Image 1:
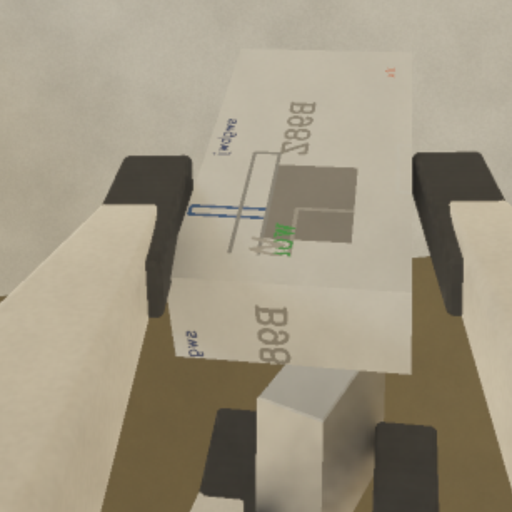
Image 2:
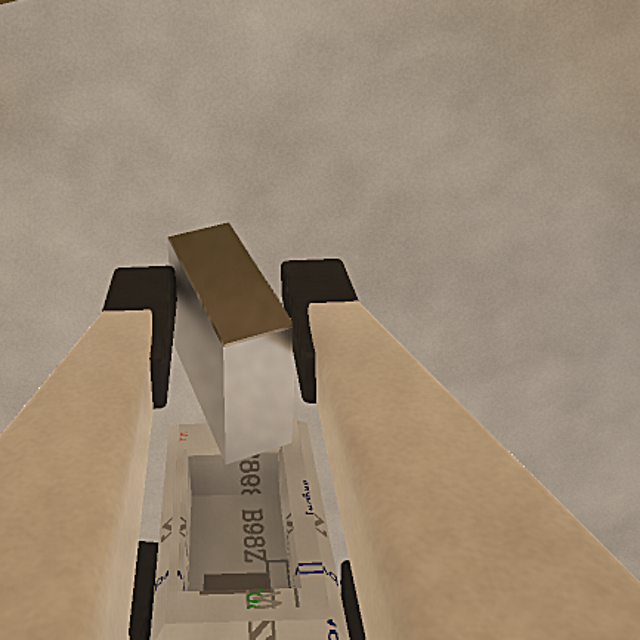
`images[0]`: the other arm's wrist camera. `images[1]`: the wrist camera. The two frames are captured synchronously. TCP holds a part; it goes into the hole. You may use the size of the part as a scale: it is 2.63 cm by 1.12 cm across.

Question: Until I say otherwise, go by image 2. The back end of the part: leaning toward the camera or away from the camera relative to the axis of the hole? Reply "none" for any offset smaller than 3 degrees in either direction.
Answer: Toward

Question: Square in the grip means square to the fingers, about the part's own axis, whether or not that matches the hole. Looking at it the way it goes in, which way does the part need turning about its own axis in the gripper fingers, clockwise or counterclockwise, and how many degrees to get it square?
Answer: 19° clockwise

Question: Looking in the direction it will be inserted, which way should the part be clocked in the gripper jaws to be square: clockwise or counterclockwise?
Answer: Clockwise

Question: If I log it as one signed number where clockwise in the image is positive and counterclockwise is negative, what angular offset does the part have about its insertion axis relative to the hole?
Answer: -20°

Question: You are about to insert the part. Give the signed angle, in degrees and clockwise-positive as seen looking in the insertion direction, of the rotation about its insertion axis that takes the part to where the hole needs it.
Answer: +20°

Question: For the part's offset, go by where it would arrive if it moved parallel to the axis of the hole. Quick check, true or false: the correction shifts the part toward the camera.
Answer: False

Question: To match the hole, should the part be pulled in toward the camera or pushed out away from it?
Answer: Pushed out
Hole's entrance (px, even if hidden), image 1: (320,235)
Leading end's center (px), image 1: (325,361)
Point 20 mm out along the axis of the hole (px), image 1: (324,329)
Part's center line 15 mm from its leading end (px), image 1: (324,443)
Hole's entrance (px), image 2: (235,509)
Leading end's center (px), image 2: (228,391)
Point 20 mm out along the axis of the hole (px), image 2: (230,410)
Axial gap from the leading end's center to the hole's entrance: 25 mm
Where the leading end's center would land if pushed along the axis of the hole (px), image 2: (235,517)
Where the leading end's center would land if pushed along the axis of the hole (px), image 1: (320,244)
